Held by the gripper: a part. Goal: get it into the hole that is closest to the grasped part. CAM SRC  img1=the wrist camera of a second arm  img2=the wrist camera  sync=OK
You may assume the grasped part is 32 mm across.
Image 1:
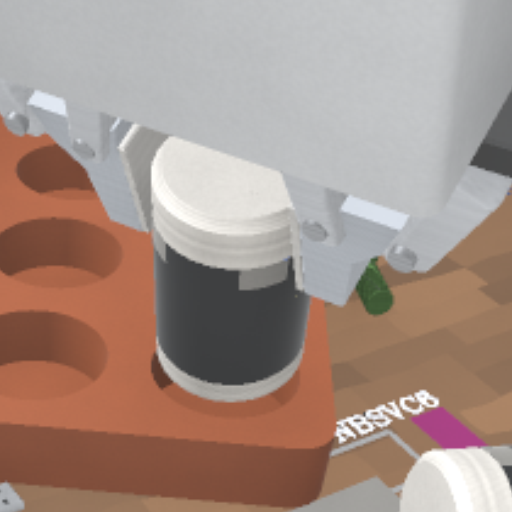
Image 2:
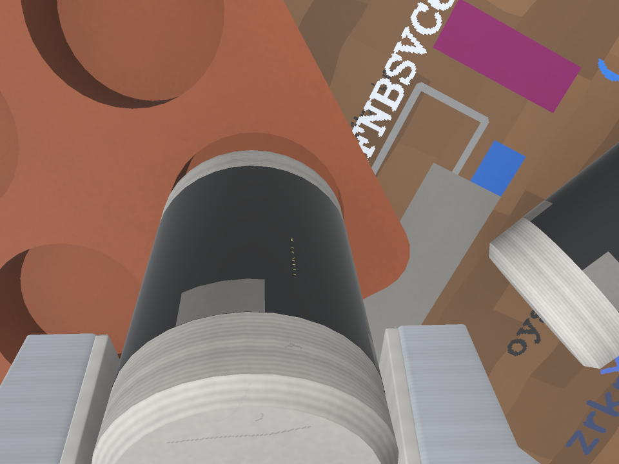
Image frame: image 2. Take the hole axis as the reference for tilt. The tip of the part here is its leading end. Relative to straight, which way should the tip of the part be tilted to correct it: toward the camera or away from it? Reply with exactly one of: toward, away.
away
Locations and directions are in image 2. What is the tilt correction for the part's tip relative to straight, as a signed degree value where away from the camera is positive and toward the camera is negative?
+13°
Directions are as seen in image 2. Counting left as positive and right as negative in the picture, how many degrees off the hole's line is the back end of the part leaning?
-6°
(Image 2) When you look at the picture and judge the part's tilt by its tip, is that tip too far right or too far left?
The tip is too far left.
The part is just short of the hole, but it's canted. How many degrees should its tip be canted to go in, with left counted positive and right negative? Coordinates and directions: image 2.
-6°
